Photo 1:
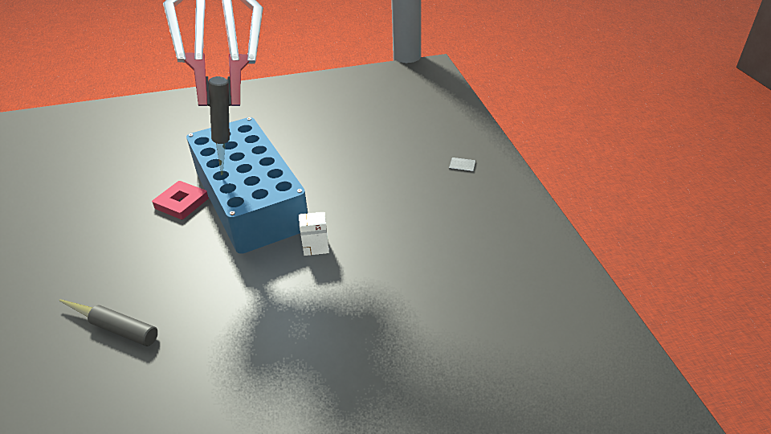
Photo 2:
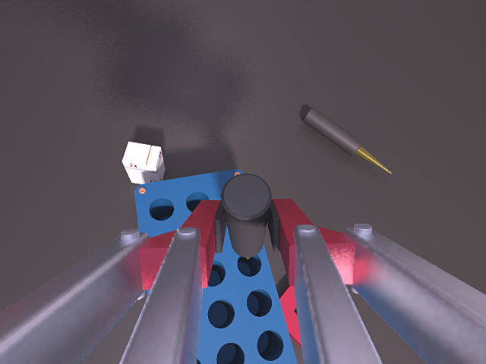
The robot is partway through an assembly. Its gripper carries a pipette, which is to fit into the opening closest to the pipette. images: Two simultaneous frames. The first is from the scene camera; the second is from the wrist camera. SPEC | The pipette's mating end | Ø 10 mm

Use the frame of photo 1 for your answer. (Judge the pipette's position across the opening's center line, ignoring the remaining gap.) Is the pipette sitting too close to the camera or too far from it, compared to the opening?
Too close
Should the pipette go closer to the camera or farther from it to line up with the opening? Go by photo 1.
Farther
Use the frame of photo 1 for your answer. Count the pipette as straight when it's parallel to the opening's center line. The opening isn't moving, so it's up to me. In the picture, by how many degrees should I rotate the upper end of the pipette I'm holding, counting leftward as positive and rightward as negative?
9°
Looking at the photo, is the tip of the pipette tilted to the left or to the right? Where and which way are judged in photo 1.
To the left.
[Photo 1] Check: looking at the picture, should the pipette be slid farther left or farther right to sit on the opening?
Farther left
